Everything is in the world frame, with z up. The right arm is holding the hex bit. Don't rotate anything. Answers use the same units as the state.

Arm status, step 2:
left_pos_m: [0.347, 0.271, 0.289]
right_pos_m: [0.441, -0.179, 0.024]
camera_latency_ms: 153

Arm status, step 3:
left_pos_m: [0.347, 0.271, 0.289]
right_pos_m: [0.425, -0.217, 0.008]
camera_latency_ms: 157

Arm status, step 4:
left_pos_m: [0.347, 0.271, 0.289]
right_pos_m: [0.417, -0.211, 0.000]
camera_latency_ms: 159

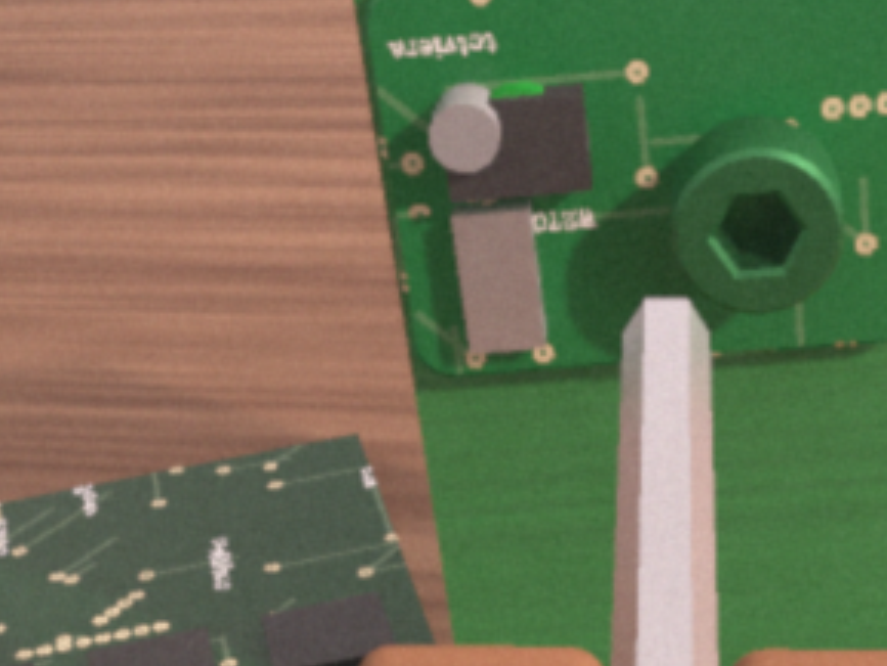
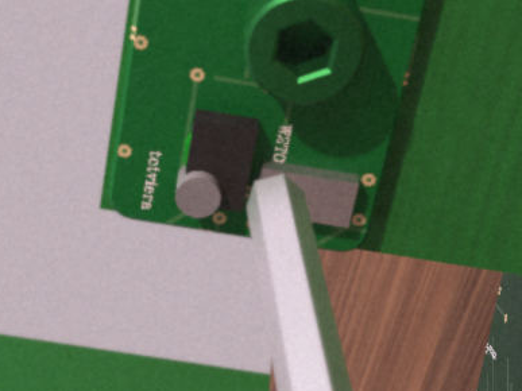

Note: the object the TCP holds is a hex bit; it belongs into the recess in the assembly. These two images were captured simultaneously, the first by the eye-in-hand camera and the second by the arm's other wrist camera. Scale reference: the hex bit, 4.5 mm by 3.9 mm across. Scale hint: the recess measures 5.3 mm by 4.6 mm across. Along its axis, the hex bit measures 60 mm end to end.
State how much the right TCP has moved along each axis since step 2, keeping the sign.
[-0.024, -0.032, -0.024]
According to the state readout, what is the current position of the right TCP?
[0.417, -0.211, 0.000]
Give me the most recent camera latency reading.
159 ms
